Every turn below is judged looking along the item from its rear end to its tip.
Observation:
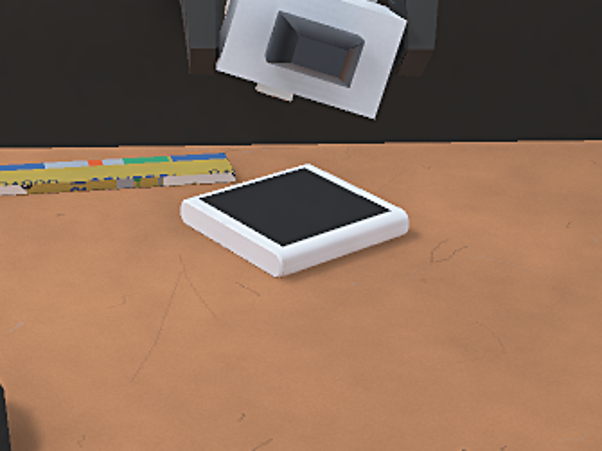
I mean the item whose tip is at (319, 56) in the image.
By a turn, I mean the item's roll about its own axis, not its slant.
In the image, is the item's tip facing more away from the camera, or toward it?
Toward
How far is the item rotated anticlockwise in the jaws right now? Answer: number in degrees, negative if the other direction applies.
17.2
